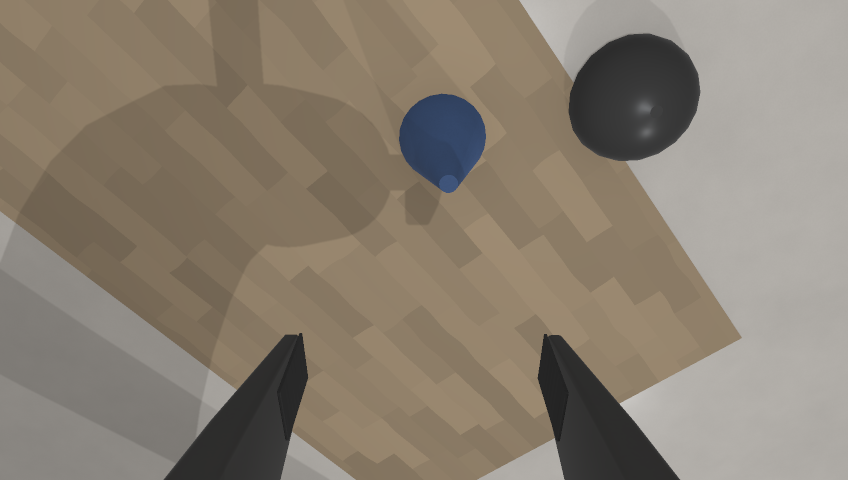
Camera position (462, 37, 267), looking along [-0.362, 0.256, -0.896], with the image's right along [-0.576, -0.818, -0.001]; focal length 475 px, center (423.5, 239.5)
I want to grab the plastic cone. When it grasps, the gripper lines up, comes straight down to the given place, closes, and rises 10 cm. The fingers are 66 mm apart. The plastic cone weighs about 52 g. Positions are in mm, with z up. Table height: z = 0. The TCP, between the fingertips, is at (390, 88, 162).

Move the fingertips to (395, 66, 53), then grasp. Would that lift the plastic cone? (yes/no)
yes

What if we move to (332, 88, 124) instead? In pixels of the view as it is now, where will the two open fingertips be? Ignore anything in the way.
(424, 387) and (591, 388)

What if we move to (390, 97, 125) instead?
(309, 298) and (495, 299)

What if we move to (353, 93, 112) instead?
(384, 338) and (547, 339)

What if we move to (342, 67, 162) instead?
(462, 424) and (678, 425)

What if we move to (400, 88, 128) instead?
(308, 269) and (503, 269)

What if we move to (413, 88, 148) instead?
(264, 272) and (491, 273)

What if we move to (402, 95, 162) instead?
(257, 338) and (497, 339)

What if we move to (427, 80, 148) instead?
(249, 221) and (490, 222)
